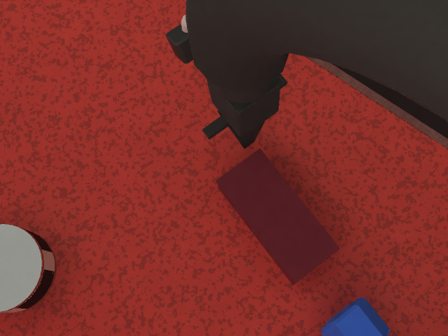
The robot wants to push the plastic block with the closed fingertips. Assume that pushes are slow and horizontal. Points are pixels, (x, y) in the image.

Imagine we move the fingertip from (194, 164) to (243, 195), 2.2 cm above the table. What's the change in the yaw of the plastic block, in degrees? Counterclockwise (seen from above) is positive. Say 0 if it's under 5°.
0
